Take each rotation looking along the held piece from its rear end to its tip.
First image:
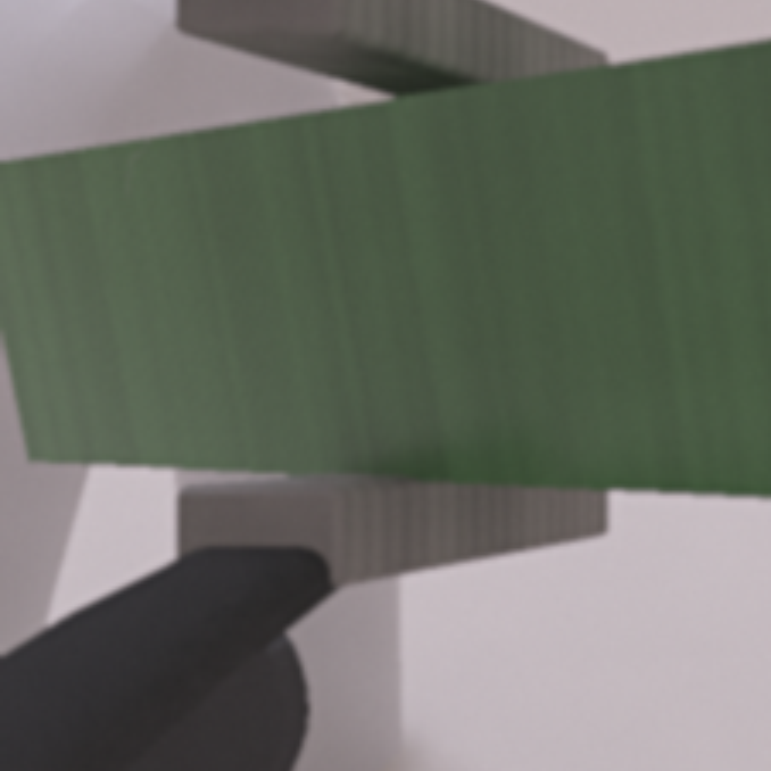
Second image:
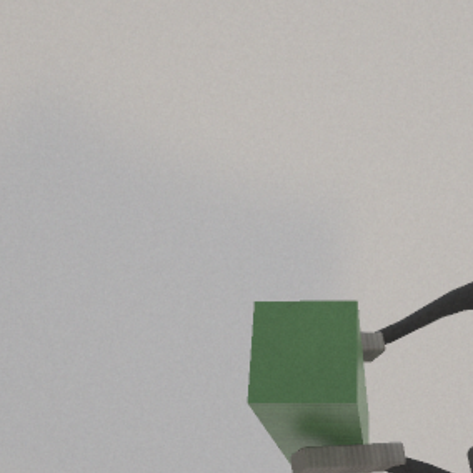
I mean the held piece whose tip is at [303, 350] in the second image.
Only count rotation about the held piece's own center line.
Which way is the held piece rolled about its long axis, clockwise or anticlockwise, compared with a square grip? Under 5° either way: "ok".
anticlockwise
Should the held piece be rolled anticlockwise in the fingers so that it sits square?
no
